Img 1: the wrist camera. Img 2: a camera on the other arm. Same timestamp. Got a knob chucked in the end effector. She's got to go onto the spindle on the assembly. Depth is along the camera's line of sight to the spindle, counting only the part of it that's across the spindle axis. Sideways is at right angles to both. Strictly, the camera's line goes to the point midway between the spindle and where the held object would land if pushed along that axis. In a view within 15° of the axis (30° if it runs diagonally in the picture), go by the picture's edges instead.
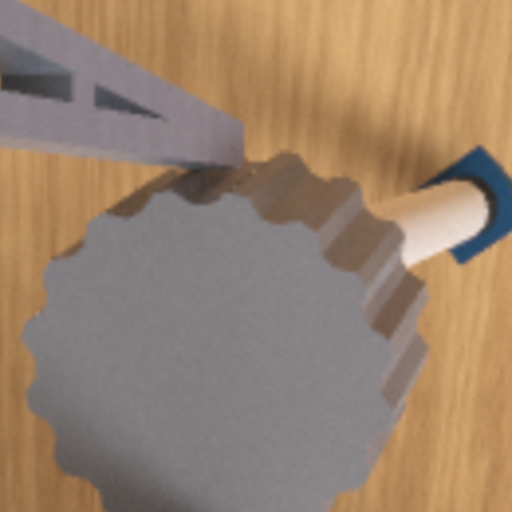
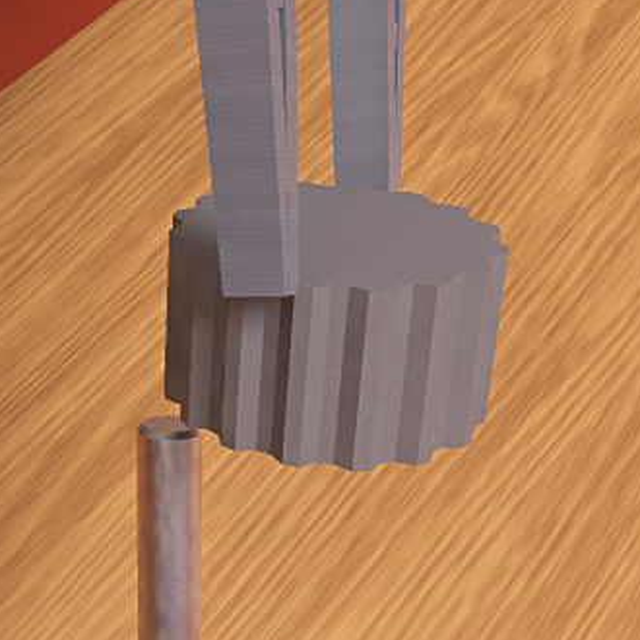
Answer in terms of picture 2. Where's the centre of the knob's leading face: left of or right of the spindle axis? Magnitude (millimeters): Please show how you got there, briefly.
Leading end at [320, 393], spindle at [169, 423]
Gap along the axis ≈ 4.7 mm
Pushed straight on, it lands at [319, 436]
Its miss has a component of 150.0 px right
Scale that way ≈ 9.49 px/mm
Offset = 150.0 / 9.49 = 15.8 mm
Final answer: 15.8 mm right
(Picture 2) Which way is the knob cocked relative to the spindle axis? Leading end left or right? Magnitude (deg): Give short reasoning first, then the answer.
Leading end at [320, 393]
10 mm back along its center line: [327, 305]
If it were straight, that would be at [322, 300]
The difference has a component of 4.2 px right
At about 10.09 px/mm, that's 4.2 / 10.09 = 0.4 mm
Its tail end leans asin(0.4 / 10) = 2° that way, so its leading end points left
Final answer: 2° left
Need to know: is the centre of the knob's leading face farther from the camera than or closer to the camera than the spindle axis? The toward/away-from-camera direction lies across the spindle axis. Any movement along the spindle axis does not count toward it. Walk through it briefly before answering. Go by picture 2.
Picture 2: leading end at [320, 393], spindle at [169, 423]
Picture 1: leading end at [261, 315], spindle at [129, 335]
Let g be the gap along the axis, d the offset away from picture 2's camera, and s the offset to the right in picture 2
s ≈ 15.8 mm
In picture 2 it looks 3.4 mm out along the axis: 0.95 g + 0.31 d - 0.02 s = 3.4
In picture 1 it looks 2.7 mm across the axis (down is positive): -1.0 d = 2.7
Solving: g = 4.8 mm, d = -2.7 mm
Final answer: Closer
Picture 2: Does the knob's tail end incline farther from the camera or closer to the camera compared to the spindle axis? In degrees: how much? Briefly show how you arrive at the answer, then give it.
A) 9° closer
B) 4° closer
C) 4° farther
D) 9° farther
Leading end at [320, 393]
10 mm back along its center line: [327, 305]
If it were straight, that would be at [322, 300]
The difference has a component of 3.6 px closer to the camera
At about 2.27 px/mm, that's 3.6 / 2.27 = 1.6 mm
Its tail end leans asin(1.6 / 10) = 9° that way, so its leading end points farther from the camera
Final answer: A
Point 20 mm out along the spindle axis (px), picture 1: [31, 372]
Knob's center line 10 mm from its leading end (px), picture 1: [232, 347]
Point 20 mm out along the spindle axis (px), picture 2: [169, 244]
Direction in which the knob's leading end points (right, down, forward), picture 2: [0.02, 0.93, 0.37]
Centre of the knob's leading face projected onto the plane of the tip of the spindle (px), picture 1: [279, 307]
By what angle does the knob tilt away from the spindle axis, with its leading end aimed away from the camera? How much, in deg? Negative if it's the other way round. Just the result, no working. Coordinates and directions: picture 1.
2
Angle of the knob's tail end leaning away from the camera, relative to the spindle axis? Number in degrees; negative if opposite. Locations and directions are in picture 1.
-2
